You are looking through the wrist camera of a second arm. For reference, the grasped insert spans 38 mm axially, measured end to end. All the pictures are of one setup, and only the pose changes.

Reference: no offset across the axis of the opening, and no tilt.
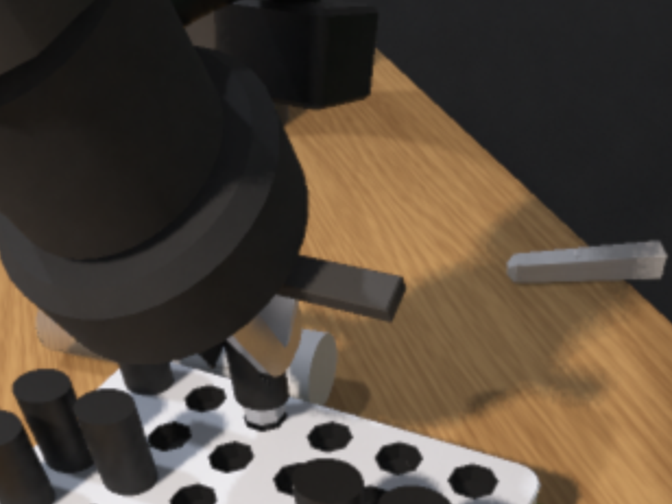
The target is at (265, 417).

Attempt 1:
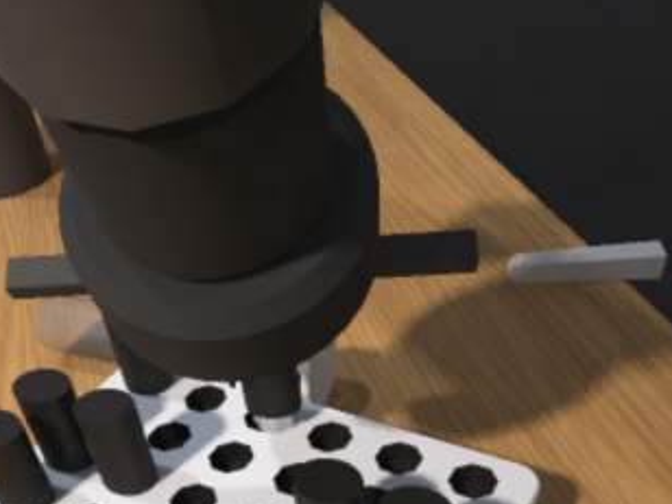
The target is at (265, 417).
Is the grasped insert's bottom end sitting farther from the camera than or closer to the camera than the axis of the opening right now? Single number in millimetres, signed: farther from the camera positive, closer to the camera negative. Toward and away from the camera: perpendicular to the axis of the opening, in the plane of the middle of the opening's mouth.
-3

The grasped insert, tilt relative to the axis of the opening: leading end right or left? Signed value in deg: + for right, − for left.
0

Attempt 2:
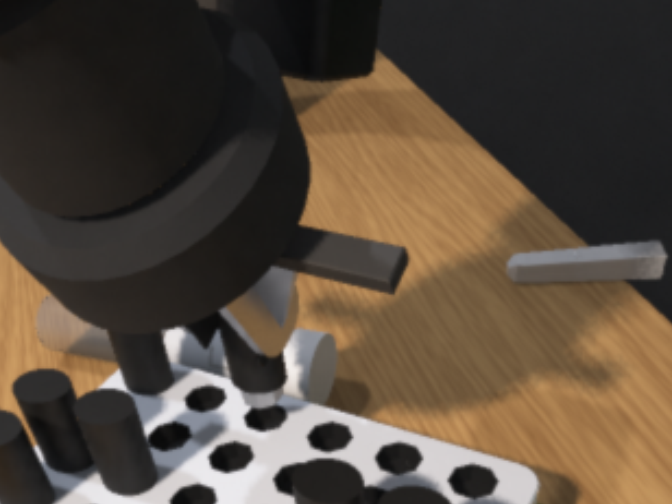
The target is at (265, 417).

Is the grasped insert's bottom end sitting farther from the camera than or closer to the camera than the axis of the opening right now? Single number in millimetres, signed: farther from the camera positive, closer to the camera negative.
0

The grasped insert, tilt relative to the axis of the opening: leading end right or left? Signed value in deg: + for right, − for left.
2

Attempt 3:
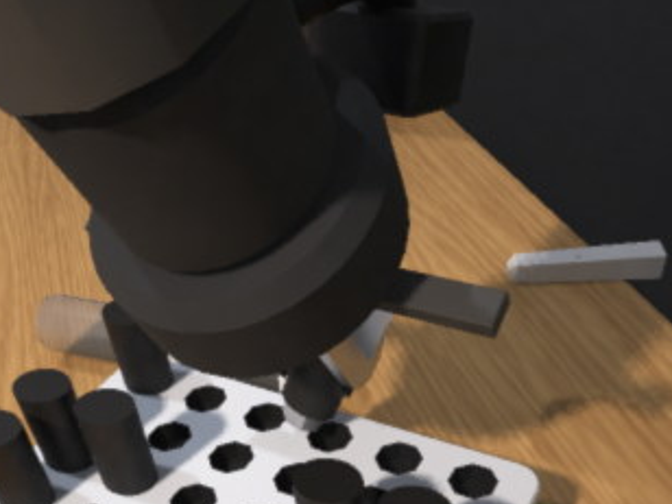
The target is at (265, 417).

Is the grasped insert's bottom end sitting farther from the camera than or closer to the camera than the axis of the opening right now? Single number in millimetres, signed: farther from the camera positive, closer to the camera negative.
-7

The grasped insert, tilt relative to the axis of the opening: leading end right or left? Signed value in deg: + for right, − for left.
-21

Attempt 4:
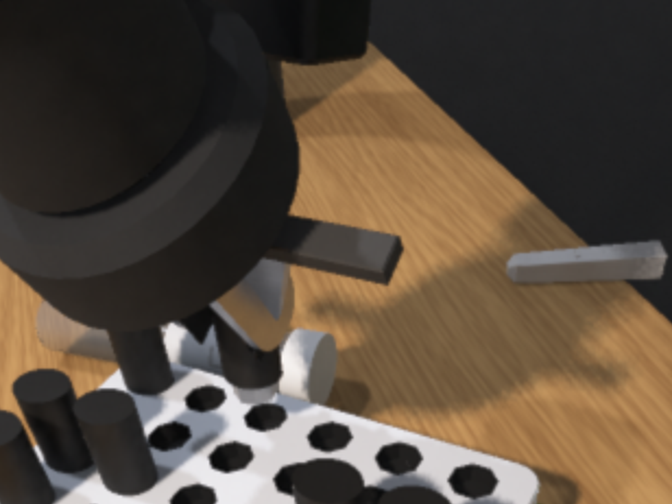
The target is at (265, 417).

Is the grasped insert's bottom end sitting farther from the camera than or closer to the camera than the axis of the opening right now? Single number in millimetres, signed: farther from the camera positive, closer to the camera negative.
-4

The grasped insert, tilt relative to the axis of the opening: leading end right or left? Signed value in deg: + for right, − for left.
0

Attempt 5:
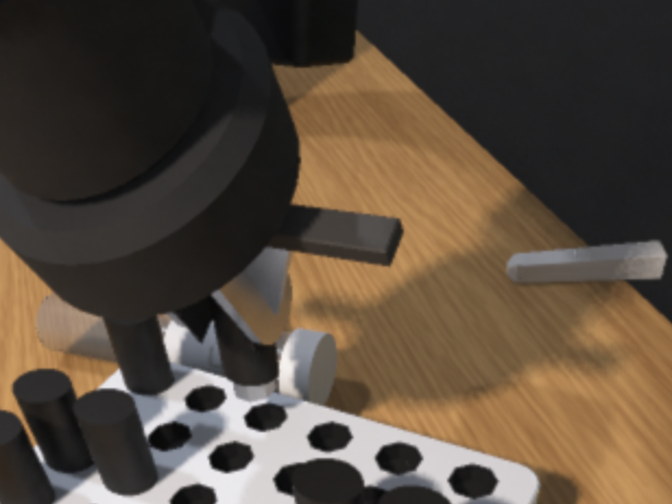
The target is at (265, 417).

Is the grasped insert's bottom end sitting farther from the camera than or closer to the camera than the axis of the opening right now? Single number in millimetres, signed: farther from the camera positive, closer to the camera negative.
1

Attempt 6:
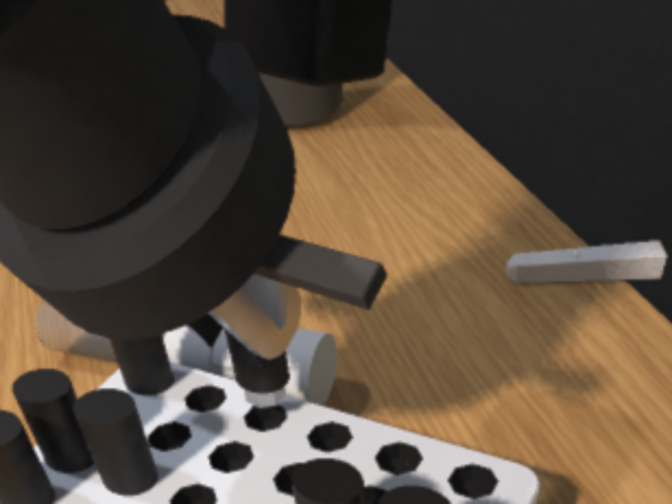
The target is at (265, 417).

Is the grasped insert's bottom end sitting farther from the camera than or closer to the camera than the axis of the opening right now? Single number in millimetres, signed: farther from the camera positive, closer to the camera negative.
2

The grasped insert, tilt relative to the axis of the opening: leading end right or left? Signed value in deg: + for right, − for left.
1

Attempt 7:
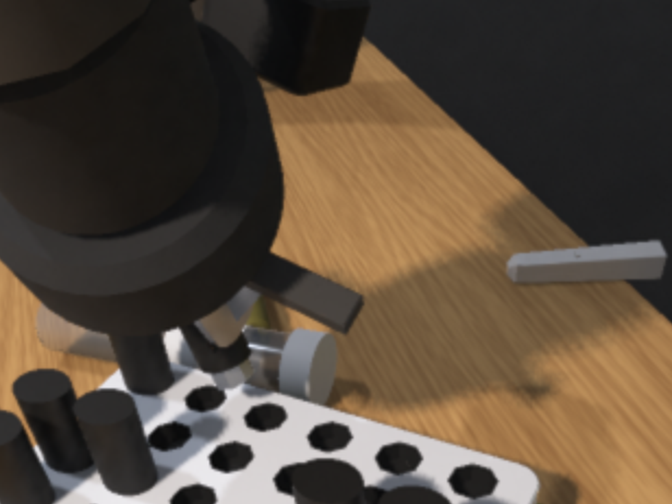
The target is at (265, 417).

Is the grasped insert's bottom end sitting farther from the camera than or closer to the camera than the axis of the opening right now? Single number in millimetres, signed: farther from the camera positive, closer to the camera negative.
9

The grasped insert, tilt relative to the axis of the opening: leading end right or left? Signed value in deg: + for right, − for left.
15
